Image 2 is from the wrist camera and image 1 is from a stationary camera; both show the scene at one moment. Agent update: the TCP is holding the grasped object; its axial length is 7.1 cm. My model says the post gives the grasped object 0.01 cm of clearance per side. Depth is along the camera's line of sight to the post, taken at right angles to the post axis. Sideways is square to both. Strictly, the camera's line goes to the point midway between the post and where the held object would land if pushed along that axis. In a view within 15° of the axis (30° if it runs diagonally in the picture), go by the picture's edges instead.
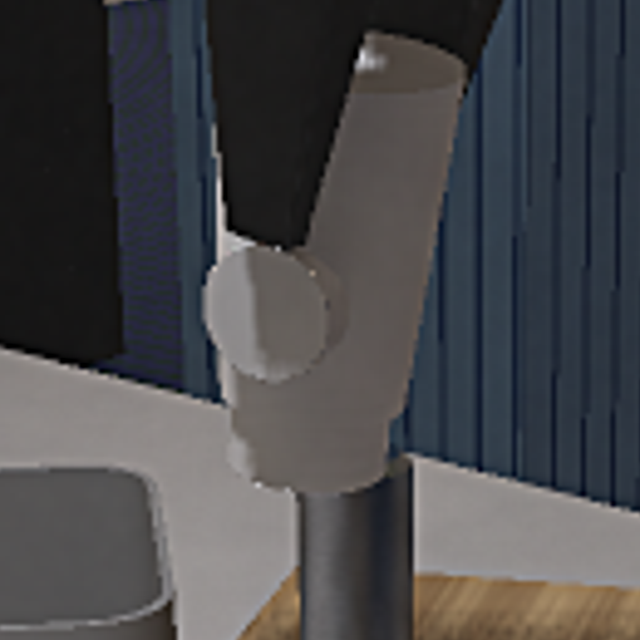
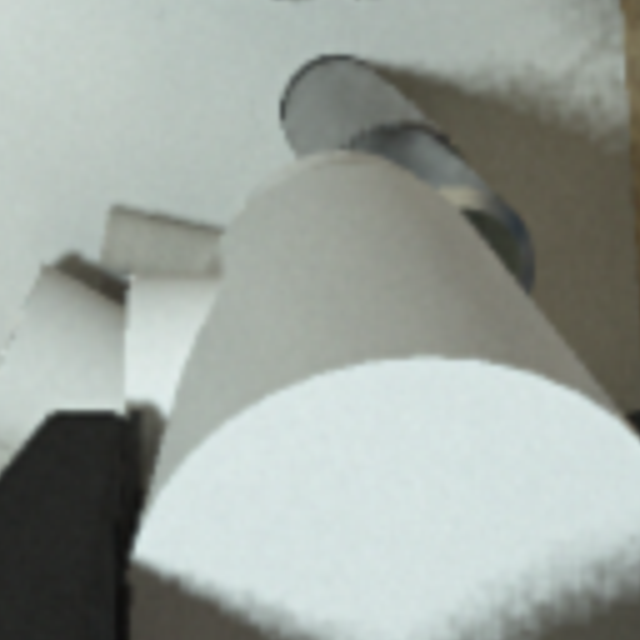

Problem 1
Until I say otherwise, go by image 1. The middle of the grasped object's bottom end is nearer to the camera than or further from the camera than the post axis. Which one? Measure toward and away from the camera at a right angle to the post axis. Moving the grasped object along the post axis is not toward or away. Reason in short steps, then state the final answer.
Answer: Image 1: leading end at [307, 464], post at [353, 452]
Image 2: leading end at [336, 262], post at [453, 276]
Let g be the gap along the axis, d the offset away from image 1's camera, and s the offset to the right in image 1
s ≈ -8.4 mm
In image 1 it looks -1.9 mm out along the axis: 0.95 g + 0.3 d = -1.9
In image 2 it looks -10.3 mm across the axis (right is positive): 0.98 d - 0.2 s = -10.3
Solving: g = 1.9 mm, d = -12.2 mm
Final answer: nearer
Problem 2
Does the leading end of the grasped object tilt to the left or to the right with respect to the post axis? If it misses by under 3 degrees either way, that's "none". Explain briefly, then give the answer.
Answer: Leading end at [307, 464]
50 mm back along its center line: [329, 187]
If it were straight, that would be at [300, 180]
The difference has a component of 29.3 px to the right
At about 5.91 px/mm, that's 29.3 / 5.91 = 5.0 mm
Its rear end leans asin(5.0 / 50) = 6° that way, so its leading end points to the left
Final answer: left
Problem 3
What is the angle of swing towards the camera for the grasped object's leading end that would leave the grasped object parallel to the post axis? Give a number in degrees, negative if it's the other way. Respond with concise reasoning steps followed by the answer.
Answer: If it were straight, the grasped object would be seen about 72° from end-on
It's seen about 68° from end-on
Its rear end leans 72 - 68 = 4° nearer to the camera, so its leading end points further from the camera
Final answer: 4
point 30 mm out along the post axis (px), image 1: [350, 288]
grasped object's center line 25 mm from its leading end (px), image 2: [354, 349]
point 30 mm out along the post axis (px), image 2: [507, 351]
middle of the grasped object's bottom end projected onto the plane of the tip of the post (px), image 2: [335, 258]
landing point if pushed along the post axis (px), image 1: [307, 474]
